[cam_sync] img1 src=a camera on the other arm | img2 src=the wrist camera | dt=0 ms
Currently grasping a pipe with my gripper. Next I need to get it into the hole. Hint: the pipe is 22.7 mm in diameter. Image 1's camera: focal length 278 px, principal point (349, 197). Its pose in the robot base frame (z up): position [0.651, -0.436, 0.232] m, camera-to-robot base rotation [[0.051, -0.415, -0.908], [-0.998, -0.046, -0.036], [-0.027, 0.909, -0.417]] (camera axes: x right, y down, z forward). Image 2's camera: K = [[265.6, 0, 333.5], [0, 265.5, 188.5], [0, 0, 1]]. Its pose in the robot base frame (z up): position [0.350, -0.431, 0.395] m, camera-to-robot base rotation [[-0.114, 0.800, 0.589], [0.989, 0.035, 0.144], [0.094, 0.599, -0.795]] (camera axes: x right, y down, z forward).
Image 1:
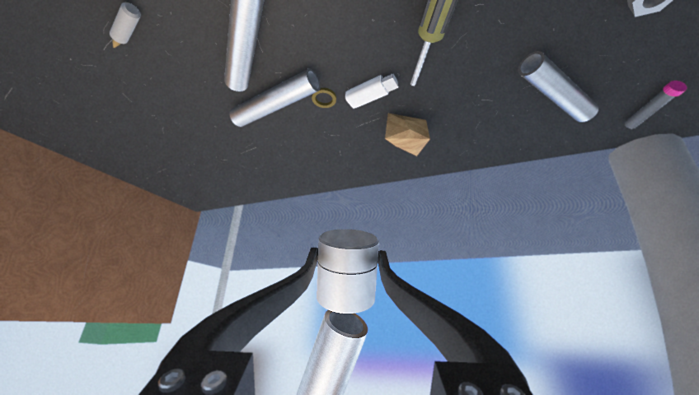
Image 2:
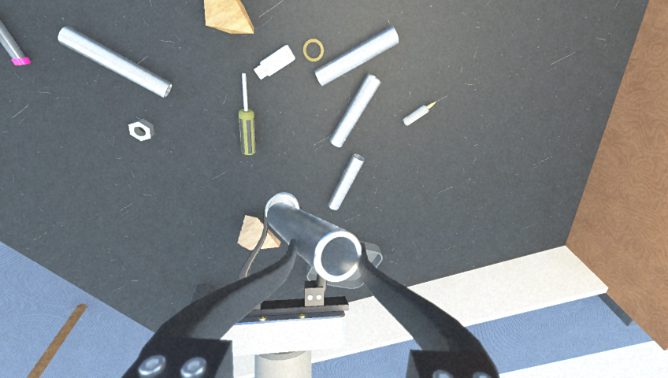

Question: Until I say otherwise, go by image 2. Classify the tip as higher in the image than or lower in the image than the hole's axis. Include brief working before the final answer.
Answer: Tip at (280, 215), hole at (282, 210)
Gap along the axis ≈ 11.9 mm
Pushed straight in, it lands at (281, 213)
Its miss has a component of 3.0 px toward the bottom of the picture
Scale that way ≈ 1.15 px/mm
Offset = 3.0 / 1.15 = 2.6 mm
=> lower

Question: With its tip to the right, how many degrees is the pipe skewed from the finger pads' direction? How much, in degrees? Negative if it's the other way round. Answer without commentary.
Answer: -24

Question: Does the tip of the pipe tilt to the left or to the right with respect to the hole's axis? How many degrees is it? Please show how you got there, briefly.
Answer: Tip at (280, 215)
50 mm back along its center line: (297, 227)
If it were straight, that would be at (276, 227)
The difference has a component of 21.7 px to the right
At about 1.58 px/mm, that's 21.7 / 1.58 = 13.7 mm
Its tail end leans asin(13.7 / 50) = 16° that way, so its tip points to the left
=> 16° left
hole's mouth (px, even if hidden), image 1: (345, 296)
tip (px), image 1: (346, 321)
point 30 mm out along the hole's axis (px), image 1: (343, 350)
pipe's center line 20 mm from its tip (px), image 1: (333, 356)
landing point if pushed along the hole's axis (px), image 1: (347, 299)

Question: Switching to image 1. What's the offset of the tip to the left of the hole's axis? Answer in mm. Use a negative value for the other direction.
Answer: -0.9
